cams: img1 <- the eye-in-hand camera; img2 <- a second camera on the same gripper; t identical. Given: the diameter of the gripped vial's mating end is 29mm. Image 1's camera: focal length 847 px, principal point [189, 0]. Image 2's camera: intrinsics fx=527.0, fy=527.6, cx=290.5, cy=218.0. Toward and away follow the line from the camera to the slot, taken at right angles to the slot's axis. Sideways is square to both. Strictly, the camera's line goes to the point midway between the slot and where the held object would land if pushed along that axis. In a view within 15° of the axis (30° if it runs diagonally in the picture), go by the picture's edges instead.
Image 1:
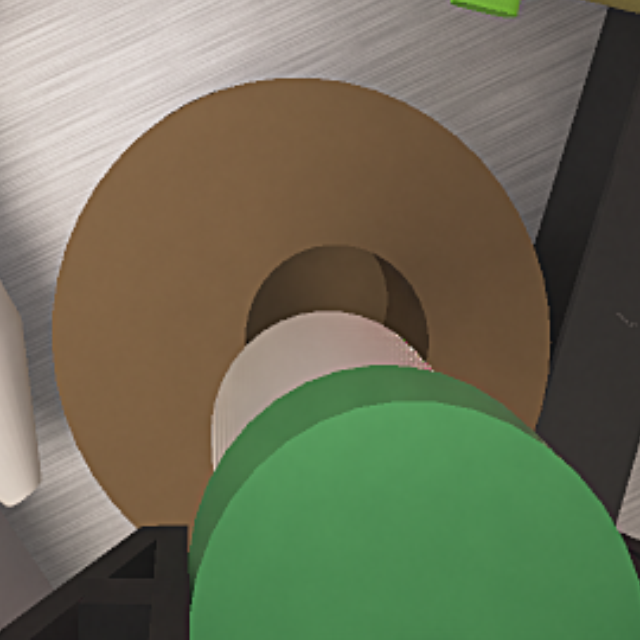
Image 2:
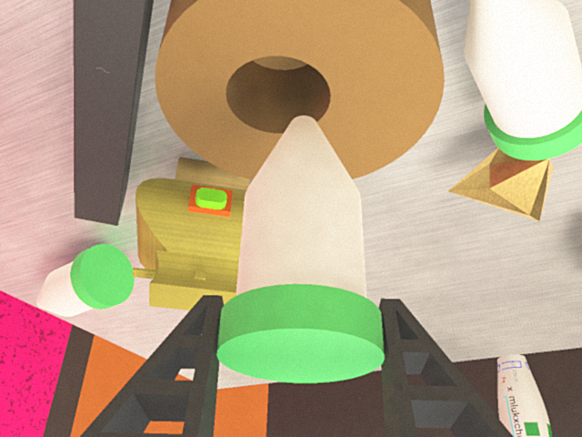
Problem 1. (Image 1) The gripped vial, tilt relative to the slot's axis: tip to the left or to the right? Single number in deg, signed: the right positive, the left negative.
0
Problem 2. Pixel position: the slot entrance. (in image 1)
[337, 338]
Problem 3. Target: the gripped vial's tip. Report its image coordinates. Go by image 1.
[301, 366]
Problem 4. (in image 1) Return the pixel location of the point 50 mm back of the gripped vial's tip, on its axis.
[372, 534]
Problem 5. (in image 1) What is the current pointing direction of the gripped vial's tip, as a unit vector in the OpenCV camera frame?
[0.00, 0.12, 0.99]
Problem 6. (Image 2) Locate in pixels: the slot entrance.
[278, 97]
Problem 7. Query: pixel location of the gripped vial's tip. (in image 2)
[303, 124]
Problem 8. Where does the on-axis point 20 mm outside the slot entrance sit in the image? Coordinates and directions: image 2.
[275, 150]
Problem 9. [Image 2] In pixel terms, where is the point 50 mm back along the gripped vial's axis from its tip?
[301, 289]
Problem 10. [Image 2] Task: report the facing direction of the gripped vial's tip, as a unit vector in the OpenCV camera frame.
[0.02, -0.84, 0.54]
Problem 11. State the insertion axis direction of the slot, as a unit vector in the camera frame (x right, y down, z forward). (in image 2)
[0.02, -0.84, 0.54]
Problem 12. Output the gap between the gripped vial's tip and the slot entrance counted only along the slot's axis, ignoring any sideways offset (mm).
11.4 mm
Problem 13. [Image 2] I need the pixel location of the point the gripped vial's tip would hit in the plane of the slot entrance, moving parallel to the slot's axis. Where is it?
[304, 95]
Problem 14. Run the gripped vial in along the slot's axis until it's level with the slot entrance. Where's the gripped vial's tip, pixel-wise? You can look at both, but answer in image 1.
[291, 345]
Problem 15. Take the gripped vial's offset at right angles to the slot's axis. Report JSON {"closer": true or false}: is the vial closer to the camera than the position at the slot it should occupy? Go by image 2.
{"closer": true}
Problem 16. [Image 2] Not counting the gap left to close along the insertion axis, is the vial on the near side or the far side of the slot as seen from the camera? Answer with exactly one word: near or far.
near
